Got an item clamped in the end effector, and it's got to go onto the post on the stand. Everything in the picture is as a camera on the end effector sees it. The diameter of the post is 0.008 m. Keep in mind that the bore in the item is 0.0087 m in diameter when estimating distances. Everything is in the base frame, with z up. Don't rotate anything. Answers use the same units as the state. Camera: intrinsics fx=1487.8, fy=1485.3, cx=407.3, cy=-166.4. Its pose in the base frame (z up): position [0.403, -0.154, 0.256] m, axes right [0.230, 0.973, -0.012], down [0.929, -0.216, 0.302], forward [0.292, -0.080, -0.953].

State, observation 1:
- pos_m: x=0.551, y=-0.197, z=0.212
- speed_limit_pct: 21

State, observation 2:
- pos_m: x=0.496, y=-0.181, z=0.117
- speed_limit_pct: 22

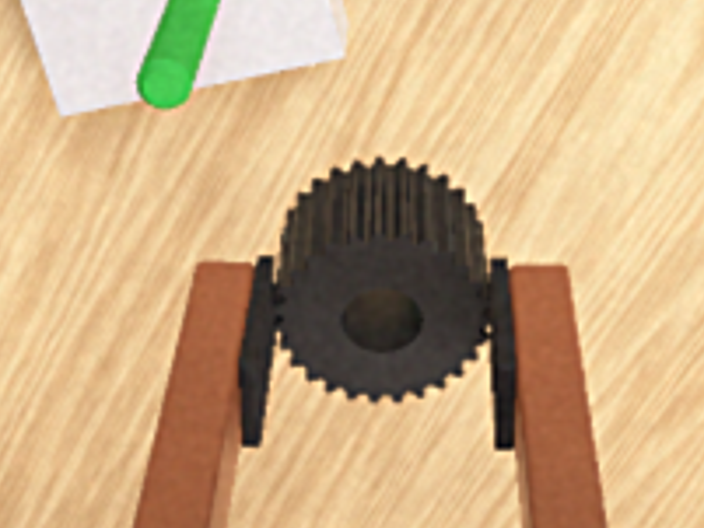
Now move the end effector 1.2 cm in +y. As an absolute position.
x=0.496, y=-0.169, z=0.117
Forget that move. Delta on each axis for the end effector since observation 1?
x=-0.055, y=0.016, z=-0.095
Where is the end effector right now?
x=0.496, y=-0.181, z=0.117
